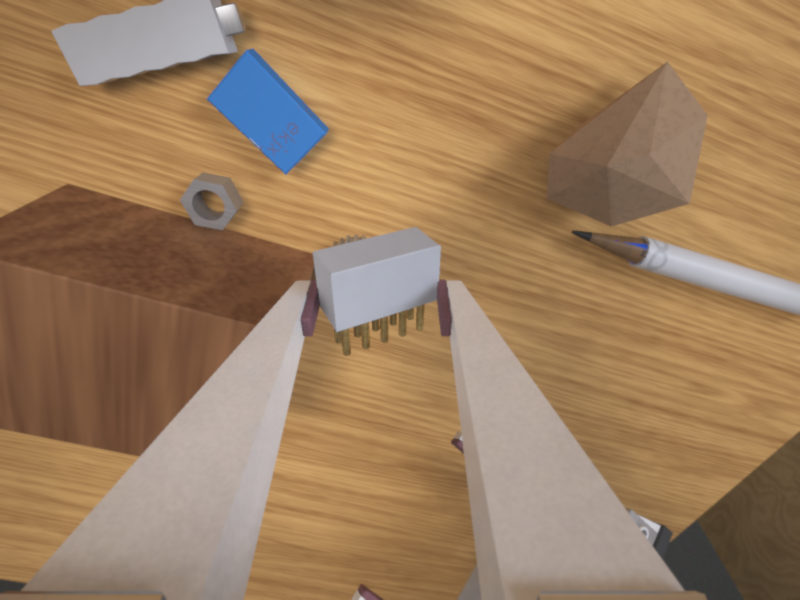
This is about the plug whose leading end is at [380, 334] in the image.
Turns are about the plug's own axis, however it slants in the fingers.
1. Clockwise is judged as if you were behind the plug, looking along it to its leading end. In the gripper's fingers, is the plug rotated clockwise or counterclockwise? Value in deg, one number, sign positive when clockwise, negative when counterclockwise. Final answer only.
-27.9

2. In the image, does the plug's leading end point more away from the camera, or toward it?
away

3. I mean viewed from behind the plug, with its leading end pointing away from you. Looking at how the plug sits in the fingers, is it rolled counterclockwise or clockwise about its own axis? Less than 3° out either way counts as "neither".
counterclockwise

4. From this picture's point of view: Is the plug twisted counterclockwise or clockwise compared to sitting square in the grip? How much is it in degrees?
27.9° counterclockwise
